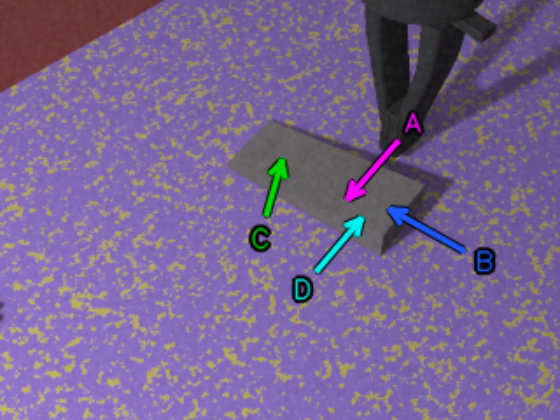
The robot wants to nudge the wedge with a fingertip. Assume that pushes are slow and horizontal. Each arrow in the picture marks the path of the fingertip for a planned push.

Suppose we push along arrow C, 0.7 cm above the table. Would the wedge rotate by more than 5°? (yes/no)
yes

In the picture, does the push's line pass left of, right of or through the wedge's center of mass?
Left of it

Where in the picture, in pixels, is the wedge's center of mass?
(342, 190)

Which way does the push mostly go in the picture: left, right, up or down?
up
